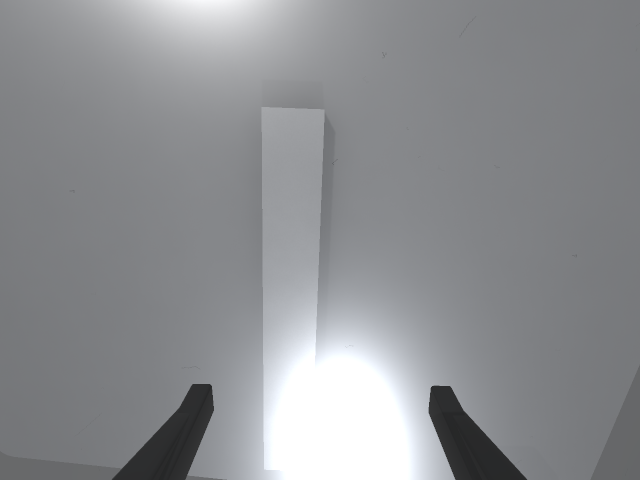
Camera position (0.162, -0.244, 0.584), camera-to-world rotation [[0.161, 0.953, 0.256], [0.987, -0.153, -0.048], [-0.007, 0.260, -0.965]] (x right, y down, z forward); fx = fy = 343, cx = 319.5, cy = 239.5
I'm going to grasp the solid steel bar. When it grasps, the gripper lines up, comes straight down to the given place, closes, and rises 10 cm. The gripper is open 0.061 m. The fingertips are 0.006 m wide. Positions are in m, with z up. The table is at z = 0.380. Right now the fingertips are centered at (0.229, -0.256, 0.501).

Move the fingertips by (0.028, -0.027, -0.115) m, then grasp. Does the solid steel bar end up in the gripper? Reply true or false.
true

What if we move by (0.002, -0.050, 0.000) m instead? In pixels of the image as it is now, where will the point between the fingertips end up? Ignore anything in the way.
(151, 425)

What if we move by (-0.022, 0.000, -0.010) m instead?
(309, 312)
